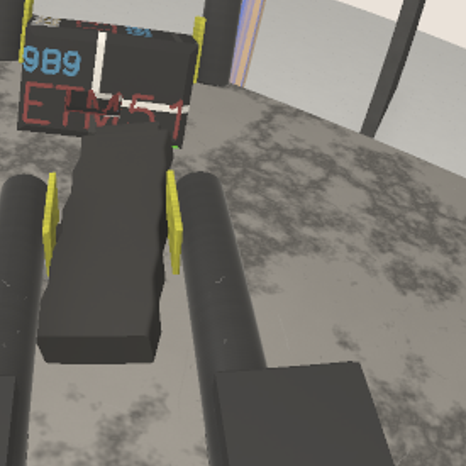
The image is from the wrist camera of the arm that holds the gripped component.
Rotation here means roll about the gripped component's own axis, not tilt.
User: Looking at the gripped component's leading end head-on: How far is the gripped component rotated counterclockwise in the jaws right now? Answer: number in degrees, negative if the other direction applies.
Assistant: -10
